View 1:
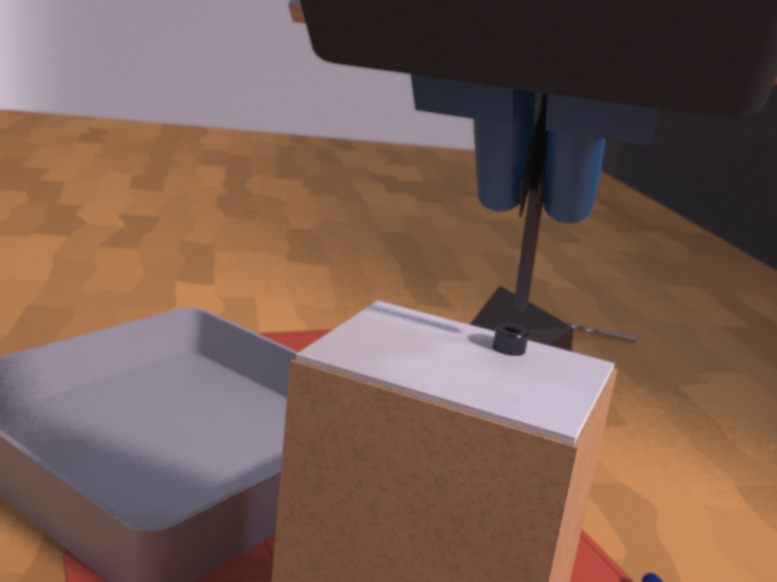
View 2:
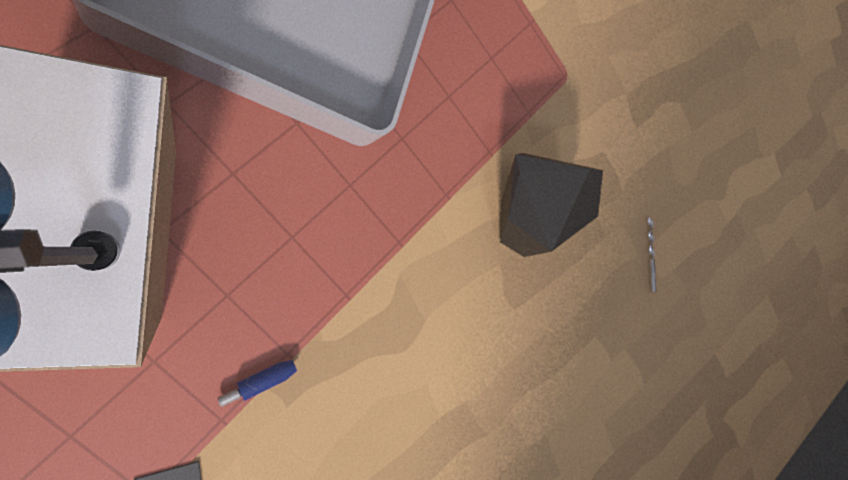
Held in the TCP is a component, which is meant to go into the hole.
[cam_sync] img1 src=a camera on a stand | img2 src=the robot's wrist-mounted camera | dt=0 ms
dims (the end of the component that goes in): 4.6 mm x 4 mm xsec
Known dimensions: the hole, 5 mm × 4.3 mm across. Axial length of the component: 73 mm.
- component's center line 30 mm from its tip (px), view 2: [8, 257]

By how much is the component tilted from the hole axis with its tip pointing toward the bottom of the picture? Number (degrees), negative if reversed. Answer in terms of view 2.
0

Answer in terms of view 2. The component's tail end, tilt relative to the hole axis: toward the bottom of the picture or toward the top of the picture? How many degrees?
0°
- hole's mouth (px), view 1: [512, 329]
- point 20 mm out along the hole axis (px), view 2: [77, 249]
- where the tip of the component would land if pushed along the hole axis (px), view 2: [93, 255]
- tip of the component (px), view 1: [520, 307]

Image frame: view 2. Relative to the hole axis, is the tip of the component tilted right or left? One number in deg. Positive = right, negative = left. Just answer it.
14

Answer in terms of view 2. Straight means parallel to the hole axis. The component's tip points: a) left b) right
b

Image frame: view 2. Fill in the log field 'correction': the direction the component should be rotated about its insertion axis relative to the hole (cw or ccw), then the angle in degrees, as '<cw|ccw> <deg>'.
cw 7

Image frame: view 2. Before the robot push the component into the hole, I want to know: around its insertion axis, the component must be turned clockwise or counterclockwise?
Clockwise
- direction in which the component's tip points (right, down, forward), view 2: [-0.20, 0.02, 0.98]
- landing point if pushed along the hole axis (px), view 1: [516, 330]
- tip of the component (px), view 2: [87, 255]
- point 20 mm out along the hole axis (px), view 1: [523, 267]

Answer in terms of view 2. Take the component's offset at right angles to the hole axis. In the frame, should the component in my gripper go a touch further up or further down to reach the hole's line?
up

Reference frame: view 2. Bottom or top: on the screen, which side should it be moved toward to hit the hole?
top
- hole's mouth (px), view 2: [93, 250]
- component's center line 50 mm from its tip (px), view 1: [542, 154]
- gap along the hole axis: 7 mm

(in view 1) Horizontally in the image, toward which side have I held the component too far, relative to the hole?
The right.

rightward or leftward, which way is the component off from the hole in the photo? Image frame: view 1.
rightward

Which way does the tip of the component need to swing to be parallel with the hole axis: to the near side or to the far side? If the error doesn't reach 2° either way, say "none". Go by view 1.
near side

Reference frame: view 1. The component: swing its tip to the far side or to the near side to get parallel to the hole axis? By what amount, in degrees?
near side, 14°
